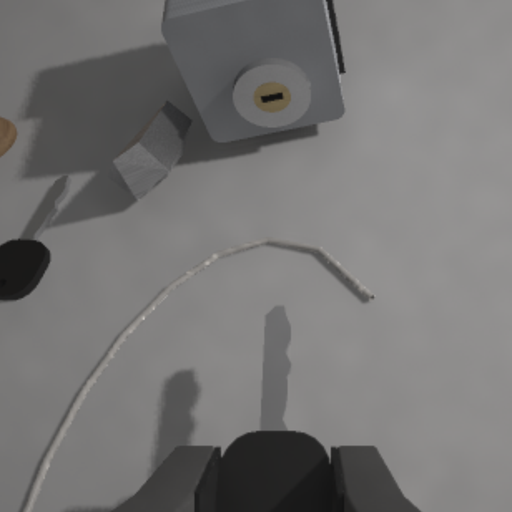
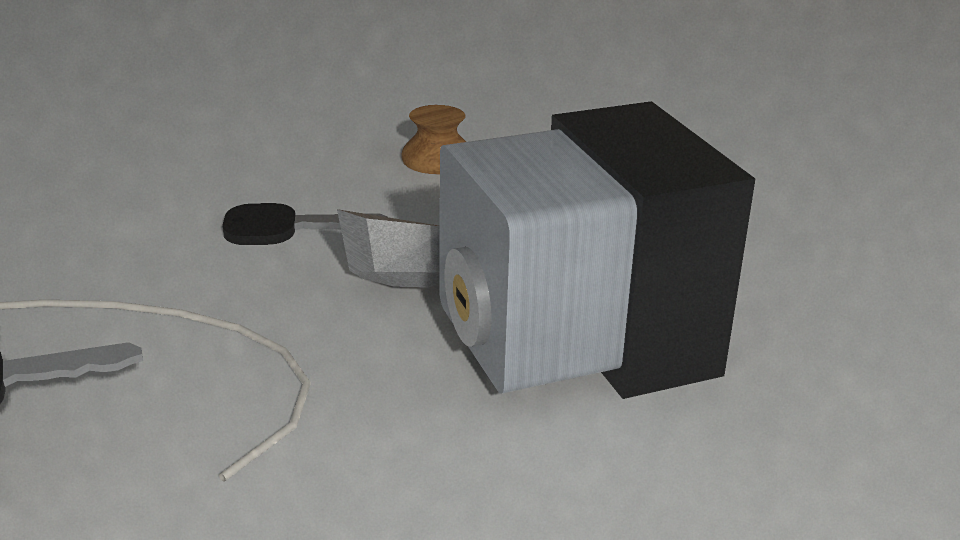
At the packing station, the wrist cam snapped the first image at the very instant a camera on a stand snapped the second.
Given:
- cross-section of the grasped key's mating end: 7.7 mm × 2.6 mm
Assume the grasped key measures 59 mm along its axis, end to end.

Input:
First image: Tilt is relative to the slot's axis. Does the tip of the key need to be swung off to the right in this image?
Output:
No.

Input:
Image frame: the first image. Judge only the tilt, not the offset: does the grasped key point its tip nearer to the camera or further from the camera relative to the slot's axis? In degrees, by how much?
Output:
nearer, 1°

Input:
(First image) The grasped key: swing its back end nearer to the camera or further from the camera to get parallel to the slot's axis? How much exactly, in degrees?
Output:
nearer, 1°

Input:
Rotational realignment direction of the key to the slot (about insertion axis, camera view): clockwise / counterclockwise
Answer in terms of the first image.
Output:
counterclockwise

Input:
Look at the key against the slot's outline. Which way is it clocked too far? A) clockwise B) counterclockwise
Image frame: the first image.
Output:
A

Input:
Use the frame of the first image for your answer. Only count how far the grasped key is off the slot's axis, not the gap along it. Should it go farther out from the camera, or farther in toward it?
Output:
Farther out from the camera, 0.7 mm.

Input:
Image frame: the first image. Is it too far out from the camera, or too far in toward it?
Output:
Too far in toward the camera, 0.7 mm.
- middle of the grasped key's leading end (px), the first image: (280, 308)
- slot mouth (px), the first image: (272, 97)
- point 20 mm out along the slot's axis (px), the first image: (273, 135)
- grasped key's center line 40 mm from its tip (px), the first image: (275, 459)
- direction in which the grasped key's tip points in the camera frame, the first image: [0.00, -0.82, 0.57]
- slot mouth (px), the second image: (461, 297)
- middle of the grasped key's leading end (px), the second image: (142, 354)
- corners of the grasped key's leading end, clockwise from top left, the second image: (141, 347), (142, 354), (143, 360), (142, 353)
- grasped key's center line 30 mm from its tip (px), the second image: (20, 372)
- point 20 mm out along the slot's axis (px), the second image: (394, 310)
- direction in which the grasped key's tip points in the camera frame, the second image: [0.95, -0.14, 0.26]
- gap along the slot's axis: 88.6 mm
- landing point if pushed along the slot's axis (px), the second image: (461, 295)
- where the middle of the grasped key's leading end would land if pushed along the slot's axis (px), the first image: (271, 96)

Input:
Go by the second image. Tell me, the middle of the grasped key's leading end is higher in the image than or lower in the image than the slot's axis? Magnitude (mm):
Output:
higher, 0.6 mm

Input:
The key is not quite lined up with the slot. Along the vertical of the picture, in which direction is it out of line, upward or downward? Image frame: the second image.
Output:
Upward
